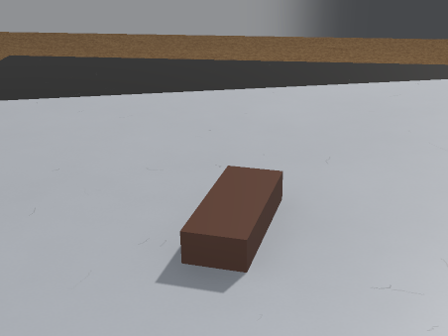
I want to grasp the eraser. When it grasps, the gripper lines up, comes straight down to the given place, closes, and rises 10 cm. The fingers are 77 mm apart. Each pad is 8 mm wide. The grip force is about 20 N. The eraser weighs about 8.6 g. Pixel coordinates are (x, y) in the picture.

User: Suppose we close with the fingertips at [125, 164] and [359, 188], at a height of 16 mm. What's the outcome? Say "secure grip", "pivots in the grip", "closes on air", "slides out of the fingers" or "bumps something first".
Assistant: closes on air
